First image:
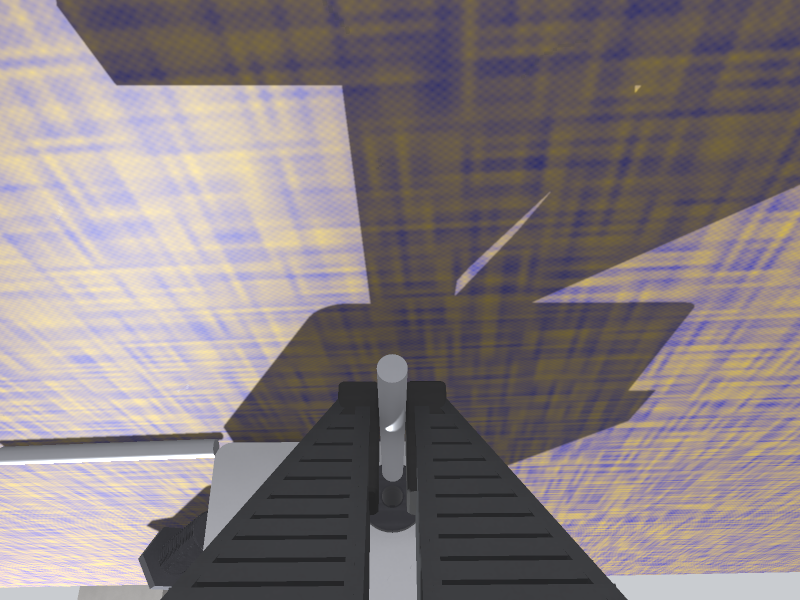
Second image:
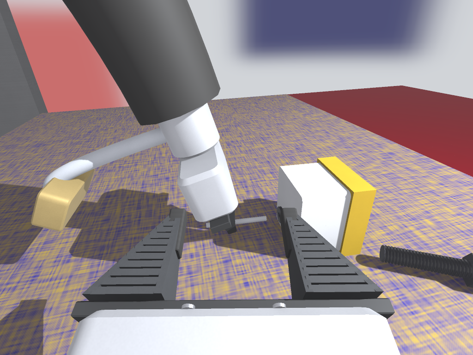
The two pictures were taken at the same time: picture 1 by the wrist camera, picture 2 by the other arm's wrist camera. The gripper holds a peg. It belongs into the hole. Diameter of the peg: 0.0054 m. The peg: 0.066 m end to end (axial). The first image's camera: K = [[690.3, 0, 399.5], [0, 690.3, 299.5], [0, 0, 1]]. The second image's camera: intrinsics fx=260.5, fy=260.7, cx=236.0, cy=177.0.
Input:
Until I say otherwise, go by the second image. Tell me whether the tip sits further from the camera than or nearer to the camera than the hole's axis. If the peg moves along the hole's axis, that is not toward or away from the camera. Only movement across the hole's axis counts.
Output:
further
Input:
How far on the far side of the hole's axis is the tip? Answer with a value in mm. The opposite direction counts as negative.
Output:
1.8
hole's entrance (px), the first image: [392, 495]
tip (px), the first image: [392, 471]
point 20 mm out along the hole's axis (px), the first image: [392, 476]
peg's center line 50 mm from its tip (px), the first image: [392, 400]
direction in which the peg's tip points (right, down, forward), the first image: [-0.01, 0.49, 0.87]
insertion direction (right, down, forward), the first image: [-0.01, 0.49, 0.87]
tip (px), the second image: [266, 218]
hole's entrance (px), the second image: [279, 214]
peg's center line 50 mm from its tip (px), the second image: [220, 223]
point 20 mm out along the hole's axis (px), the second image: [261, 216]
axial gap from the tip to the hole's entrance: 14.6 mm
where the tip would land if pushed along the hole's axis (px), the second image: [278, 216]
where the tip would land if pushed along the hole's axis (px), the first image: [392, 485]
